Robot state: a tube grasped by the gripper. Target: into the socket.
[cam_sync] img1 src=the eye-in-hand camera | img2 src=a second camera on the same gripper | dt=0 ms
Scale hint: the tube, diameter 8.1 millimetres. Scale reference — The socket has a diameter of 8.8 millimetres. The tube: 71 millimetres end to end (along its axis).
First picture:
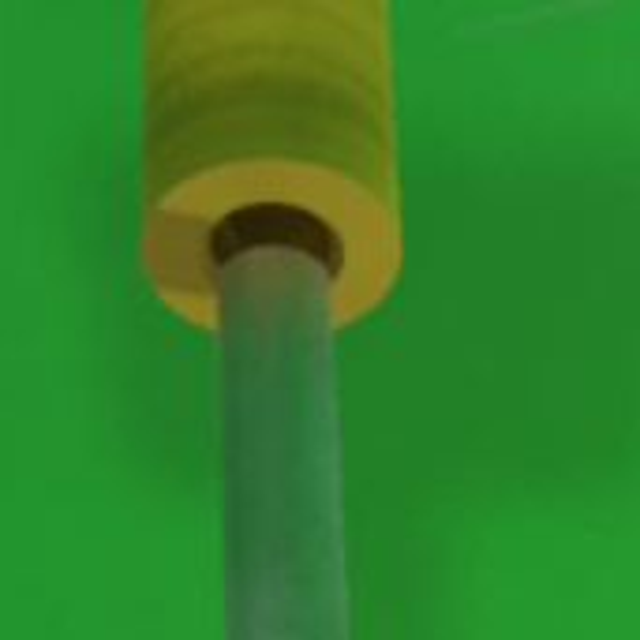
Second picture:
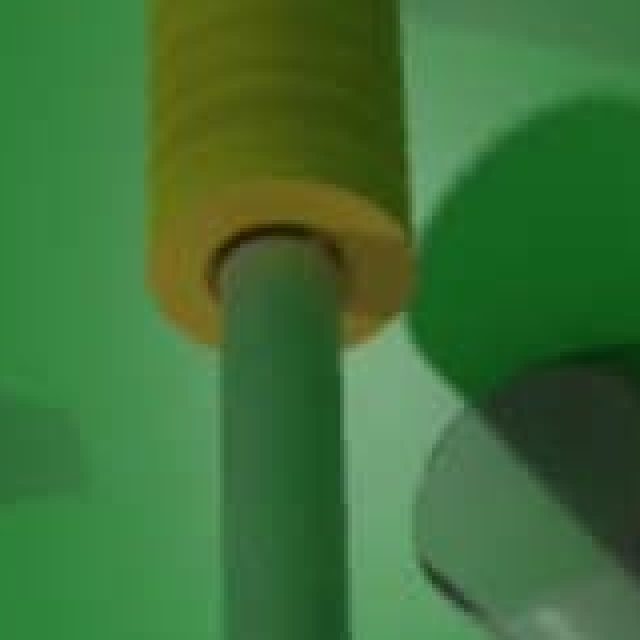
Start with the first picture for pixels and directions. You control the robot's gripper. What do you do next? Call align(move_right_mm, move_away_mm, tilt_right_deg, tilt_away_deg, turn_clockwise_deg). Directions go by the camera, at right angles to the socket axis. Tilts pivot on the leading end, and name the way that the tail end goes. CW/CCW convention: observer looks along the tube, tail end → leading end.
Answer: align(-0.1, -1.5, -1, 0, 0)
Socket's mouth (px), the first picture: (271, 255)
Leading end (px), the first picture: (273, 285)
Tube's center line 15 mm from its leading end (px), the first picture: (279, 460)
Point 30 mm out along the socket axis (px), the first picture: (280, 621)
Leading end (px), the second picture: (280, 278)
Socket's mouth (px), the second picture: (281, 276)
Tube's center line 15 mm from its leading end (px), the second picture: (283, 464)
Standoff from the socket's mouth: 1.4 mm
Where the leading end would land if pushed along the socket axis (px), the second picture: (279, 261)
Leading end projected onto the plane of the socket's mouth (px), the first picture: (272, 269)
